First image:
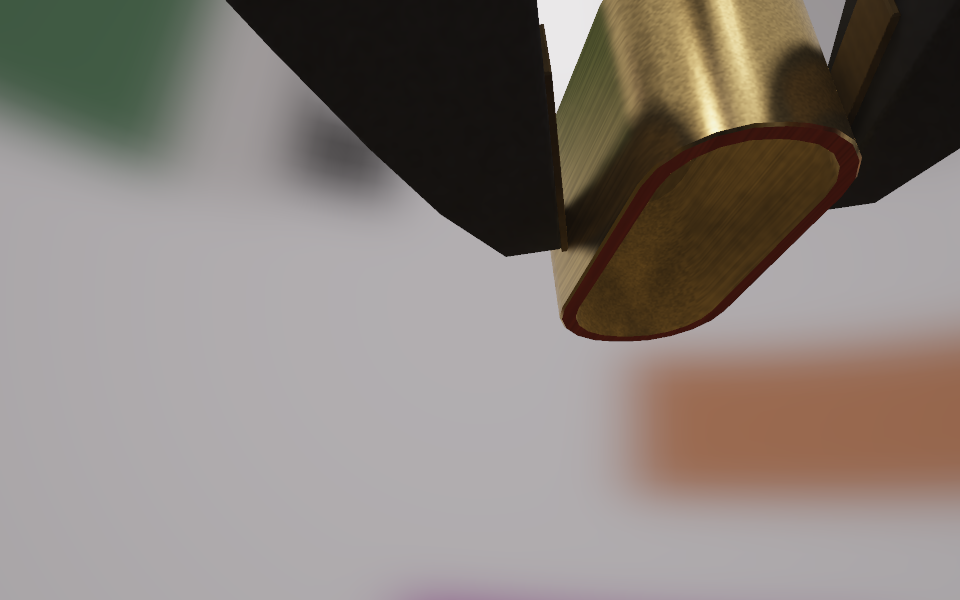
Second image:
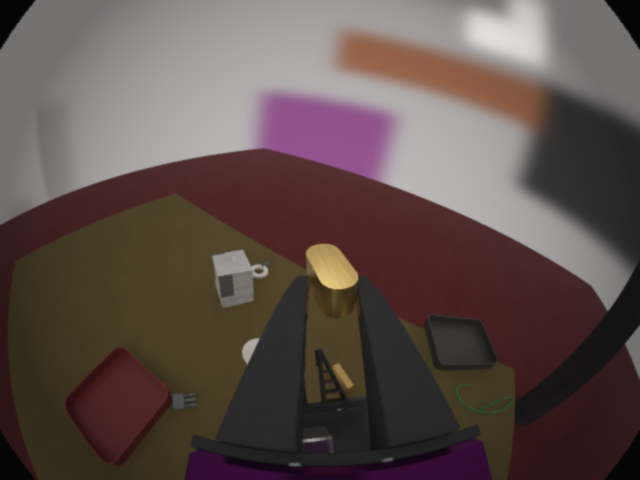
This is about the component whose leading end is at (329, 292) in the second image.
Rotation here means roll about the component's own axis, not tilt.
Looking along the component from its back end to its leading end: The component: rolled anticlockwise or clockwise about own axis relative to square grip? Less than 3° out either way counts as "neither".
anticlockwise
